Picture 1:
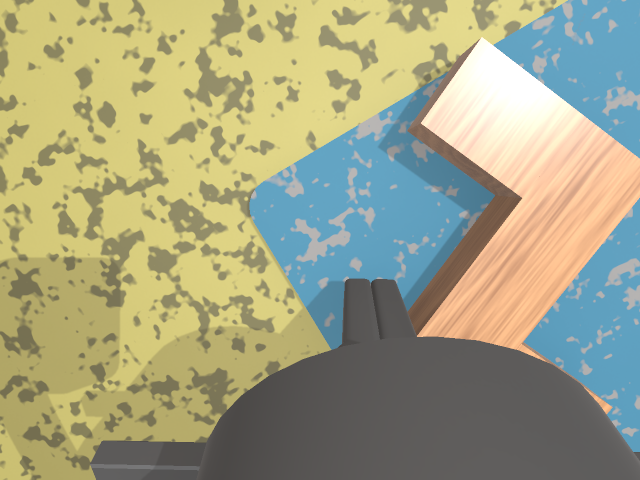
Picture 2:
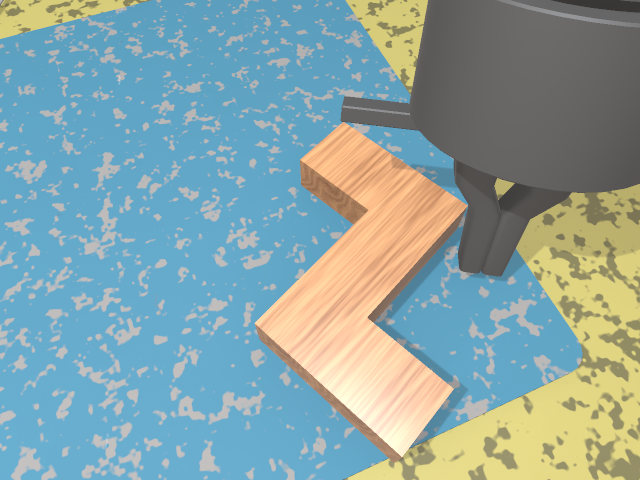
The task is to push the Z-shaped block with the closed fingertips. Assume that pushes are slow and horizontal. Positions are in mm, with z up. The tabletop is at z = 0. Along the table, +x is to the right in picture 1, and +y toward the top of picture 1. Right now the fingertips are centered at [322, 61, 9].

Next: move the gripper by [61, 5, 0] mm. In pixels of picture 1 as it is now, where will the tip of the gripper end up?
[548, 280]

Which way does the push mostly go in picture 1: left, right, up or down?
right

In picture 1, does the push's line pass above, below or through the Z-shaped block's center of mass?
Below it

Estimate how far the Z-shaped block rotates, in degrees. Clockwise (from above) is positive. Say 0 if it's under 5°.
-41

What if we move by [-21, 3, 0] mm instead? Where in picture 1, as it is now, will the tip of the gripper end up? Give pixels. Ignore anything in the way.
[309, 285]
